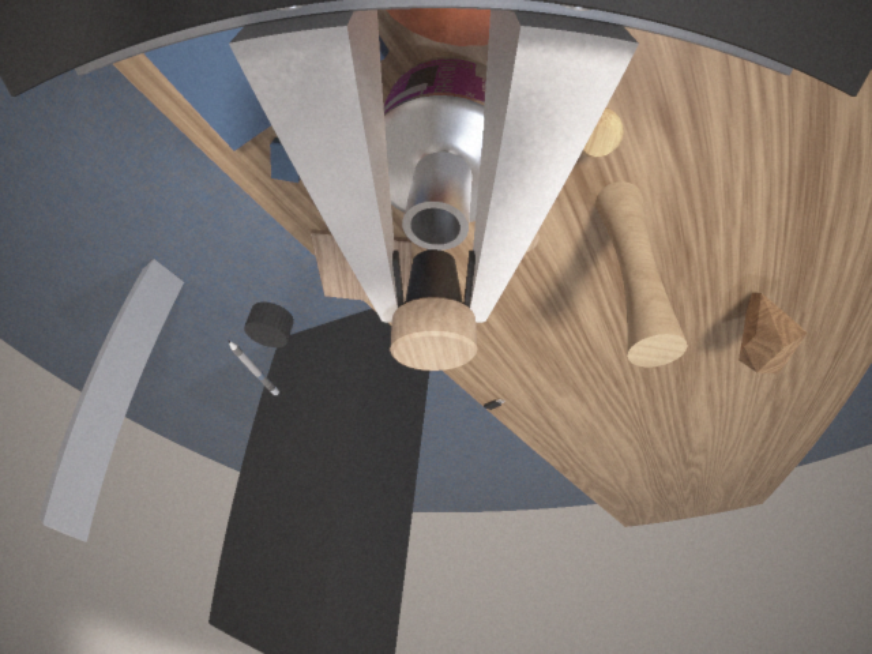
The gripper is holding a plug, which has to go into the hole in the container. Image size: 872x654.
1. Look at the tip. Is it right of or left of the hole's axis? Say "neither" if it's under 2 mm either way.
neither

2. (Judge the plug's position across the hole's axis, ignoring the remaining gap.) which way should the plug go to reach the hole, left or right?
left

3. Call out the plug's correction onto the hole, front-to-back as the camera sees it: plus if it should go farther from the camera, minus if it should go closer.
+5.6 mm

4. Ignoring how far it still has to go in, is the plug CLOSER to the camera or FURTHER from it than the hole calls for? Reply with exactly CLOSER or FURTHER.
CLOSER

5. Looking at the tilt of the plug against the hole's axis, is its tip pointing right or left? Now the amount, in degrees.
Left, 6 deg

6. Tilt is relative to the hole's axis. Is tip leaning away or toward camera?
toward

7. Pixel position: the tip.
[433, 263]

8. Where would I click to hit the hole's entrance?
[435, 227]

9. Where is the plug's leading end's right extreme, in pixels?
[455, 264]

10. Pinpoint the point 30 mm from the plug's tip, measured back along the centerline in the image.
[433, 340]

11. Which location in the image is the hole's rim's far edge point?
[432, 244]

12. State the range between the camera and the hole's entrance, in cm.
17.0 cm

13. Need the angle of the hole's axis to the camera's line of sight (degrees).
43 deg

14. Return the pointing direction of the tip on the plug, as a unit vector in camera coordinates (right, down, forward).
[0.00, -0.87, 0.50]

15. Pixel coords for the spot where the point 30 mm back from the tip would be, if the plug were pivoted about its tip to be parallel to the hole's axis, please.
[423, 335]

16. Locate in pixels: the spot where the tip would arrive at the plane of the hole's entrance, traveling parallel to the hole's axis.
[440, 217]
